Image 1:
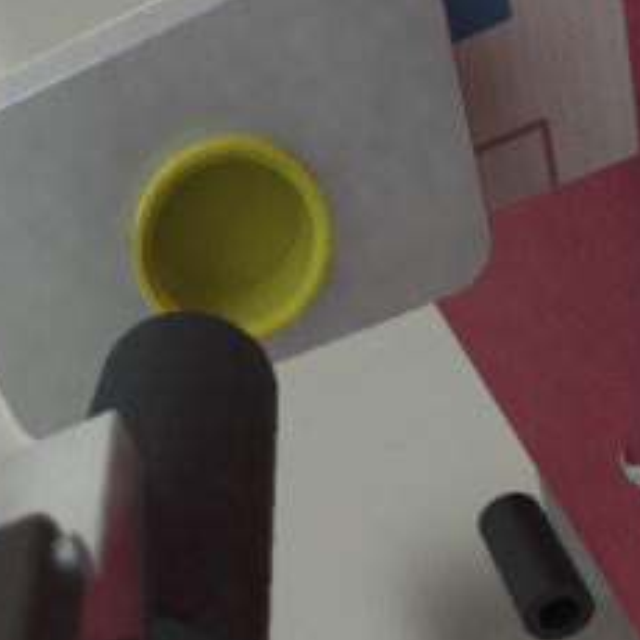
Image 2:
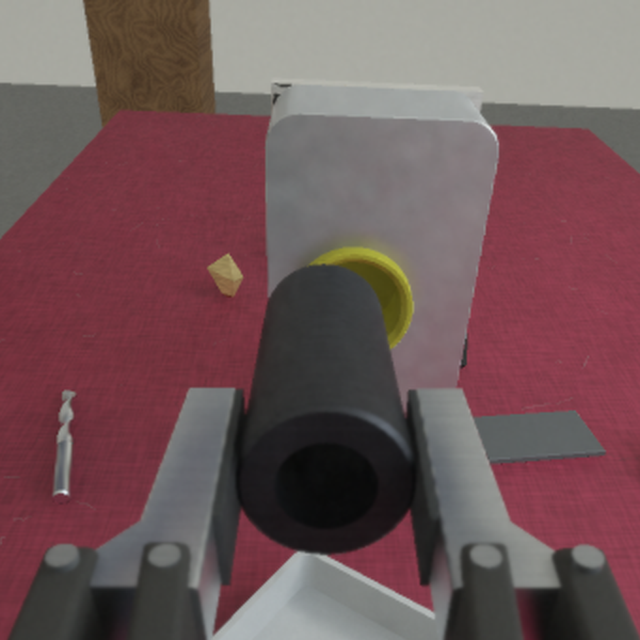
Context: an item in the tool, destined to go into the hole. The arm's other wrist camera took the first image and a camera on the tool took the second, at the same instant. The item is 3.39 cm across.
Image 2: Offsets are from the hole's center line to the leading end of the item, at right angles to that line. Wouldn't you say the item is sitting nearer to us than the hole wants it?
Yes
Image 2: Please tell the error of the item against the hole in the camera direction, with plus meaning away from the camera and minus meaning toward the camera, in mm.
-16.3 mm
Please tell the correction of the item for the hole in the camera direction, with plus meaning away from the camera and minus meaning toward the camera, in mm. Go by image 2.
+16.3 mm
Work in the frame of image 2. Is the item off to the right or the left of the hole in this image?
The left
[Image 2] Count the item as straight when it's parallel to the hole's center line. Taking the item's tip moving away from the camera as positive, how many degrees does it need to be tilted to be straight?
-7°
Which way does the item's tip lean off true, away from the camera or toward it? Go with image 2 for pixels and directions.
Away
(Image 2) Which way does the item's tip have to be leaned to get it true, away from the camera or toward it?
Toward
